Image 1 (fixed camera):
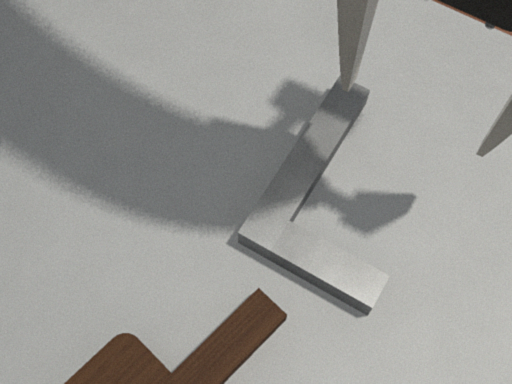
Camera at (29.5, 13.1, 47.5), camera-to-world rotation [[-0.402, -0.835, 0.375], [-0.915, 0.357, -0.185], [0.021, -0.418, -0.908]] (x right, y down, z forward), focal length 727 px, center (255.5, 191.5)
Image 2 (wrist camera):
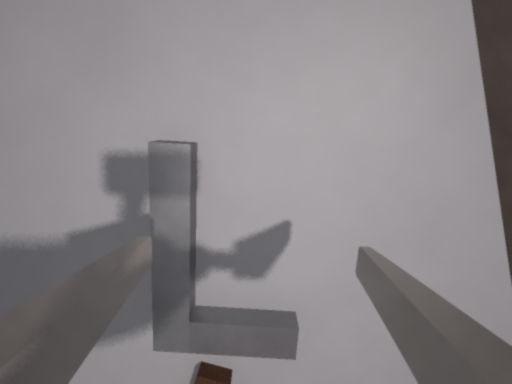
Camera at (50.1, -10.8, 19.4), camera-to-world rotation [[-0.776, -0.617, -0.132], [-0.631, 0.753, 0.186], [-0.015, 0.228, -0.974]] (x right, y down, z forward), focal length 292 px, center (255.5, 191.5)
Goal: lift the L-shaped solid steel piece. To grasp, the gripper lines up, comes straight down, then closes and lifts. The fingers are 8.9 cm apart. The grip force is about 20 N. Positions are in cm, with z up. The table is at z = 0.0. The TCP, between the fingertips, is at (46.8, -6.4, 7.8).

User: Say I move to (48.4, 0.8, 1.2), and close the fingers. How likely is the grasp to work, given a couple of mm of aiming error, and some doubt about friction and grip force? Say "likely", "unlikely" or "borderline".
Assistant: likely

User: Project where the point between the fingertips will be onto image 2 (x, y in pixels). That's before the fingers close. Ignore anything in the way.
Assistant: (173, 273)

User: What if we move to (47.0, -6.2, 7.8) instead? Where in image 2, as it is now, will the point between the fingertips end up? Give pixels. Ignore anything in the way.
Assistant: (247, 254)

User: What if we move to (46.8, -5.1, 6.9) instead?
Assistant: (237, 266)

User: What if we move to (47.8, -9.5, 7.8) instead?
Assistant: (283, 185)

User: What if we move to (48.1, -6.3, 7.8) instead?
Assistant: (229, 239)
